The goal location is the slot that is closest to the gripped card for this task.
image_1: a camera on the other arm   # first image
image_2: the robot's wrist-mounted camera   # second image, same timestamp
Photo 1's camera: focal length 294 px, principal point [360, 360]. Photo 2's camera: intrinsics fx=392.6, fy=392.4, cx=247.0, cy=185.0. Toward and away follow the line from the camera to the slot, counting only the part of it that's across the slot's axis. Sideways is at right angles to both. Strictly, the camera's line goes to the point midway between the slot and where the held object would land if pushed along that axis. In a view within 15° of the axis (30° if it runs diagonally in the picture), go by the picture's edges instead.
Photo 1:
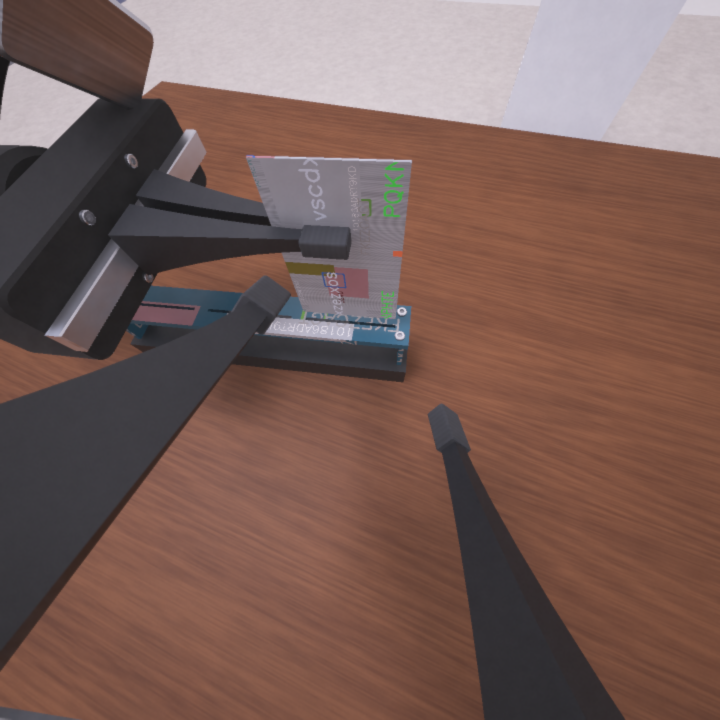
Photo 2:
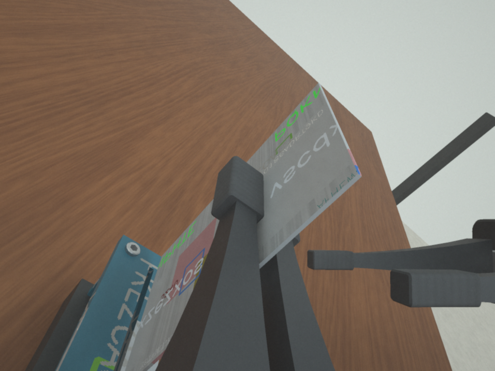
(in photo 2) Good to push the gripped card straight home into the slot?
Yes. It's lined up and straight, so slide it straight in.

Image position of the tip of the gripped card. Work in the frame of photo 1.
[348, 314]

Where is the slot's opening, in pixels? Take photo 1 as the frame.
[349, 322]

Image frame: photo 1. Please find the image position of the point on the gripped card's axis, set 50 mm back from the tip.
[339, 247]

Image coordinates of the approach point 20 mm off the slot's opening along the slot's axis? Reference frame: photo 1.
[346, 302]

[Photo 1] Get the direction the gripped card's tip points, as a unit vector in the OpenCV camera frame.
[0.05, 0.44, 0.90]

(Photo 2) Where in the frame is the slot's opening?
[132, 325]

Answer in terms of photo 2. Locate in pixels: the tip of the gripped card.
[144, 313]

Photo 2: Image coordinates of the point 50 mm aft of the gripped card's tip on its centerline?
[239, 215]

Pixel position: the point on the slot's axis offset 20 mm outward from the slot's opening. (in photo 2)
[164, 293]

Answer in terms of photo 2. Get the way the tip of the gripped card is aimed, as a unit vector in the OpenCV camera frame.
[-0.62, 0.66, 0.42]

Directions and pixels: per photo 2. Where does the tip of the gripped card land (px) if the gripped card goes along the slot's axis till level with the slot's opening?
[132, 325]

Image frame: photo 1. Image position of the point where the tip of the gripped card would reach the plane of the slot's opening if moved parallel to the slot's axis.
[350, 322]
